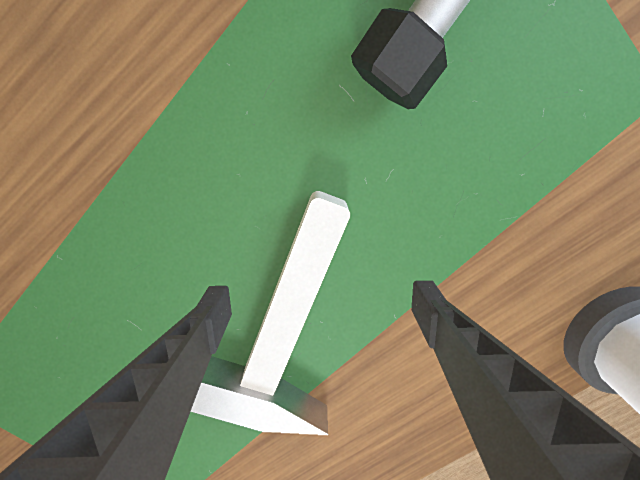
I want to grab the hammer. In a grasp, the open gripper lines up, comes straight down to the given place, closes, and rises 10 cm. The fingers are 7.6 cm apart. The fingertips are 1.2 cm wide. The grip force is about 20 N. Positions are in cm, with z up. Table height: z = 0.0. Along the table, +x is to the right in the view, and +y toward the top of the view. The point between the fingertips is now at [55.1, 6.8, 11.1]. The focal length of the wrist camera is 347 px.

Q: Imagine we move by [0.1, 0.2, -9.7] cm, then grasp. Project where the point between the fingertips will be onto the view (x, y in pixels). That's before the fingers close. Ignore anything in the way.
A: [320, 224]

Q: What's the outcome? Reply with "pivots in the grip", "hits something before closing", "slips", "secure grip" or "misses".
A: pivots in the grip

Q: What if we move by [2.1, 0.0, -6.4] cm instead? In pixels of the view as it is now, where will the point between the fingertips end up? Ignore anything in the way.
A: [355, 244]

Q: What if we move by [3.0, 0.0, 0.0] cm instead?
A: [392, 298]
